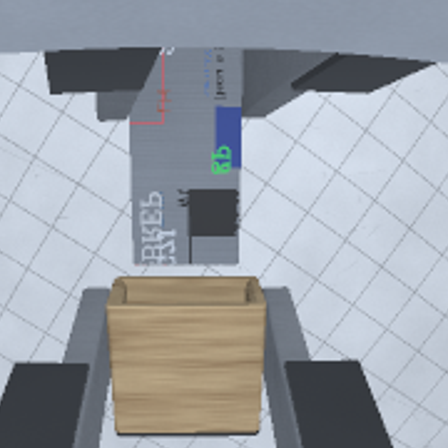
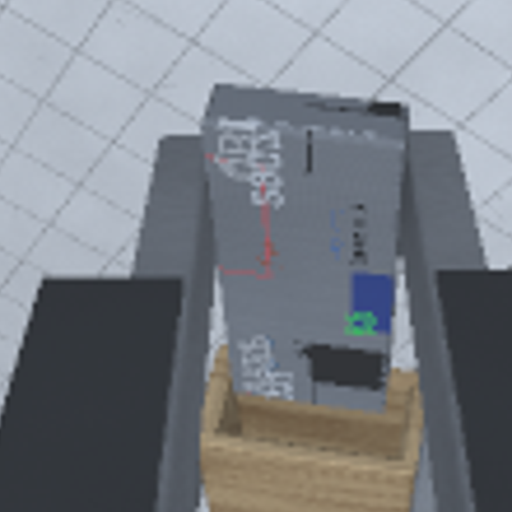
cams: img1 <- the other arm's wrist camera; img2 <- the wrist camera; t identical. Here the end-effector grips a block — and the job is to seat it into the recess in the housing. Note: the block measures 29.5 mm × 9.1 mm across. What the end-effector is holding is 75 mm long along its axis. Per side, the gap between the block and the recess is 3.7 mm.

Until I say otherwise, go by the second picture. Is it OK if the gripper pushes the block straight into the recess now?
Yes. It's lined up and straight, so guide it straight in.
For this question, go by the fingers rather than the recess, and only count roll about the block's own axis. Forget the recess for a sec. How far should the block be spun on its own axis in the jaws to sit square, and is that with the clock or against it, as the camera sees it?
11 degrees against the clock
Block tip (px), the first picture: (186, 261)
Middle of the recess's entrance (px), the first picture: (186, 290)
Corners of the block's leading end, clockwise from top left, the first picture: (138, 257), (233, 256), (235, 265), (136, 265)
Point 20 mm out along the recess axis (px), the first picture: (185, 224)
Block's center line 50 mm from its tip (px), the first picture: (185, 84)
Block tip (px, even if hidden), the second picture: (312, 385)
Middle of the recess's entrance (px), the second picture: (313, 406)
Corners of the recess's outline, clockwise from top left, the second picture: (233, 361), (408, 385), (397, 454), (216, 427)
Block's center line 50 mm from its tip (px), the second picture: (308, 221)
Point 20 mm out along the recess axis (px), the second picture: (311, 353)
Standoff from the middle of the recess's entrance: 9.2 mm
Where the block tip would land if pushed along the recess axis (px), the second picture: (312, 409)
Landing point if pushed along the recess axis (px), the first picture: (186, 290)
